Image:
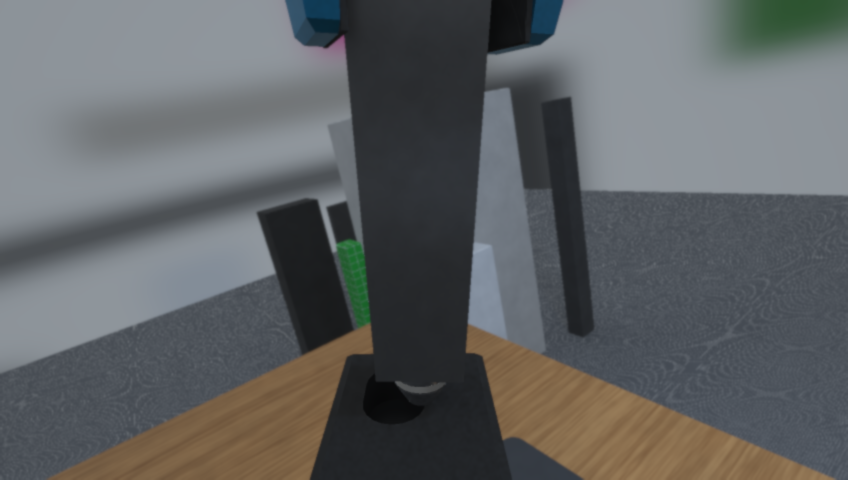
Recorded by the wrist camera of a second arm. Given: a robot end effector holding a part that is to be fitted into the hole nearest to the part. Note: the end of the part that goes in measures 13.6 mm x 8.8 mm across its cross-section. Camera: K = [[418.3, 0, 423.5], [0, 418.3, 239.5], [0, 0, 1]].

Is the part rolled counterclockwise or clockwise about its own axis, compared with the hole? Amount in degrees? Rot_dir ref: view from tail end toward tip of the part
Clockwise, 1.9°
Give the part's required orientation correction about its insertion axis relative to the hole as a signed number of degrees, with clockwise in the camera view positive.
-1.9°
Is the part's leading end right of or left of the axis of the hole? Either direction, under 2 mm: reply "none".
Right
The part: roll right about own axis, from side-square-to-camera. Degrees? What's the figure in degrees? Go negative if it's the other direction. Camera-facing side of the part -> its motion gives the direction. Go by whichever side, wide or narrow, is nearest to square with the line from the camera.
-2.3
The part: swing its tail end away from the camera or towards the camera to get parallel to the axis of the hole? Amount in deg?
0.0°
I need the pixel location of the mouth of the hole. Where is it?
[395, 392]
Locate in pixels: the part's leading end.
[421, 391]
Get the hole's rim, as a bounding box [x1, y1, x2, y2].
[362, 367, 425, 424]
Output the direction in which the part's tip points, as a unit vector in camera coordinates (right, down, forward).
[0.00, 0.95, 0.30]
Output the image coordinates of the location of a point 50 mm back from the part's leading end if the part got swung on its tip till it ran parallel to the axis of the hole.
[419, 91]
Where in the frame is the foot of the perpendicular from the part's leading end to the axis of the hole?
[395, 392]
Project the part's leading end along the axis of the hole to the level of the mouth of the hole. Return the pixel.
[421, 392]
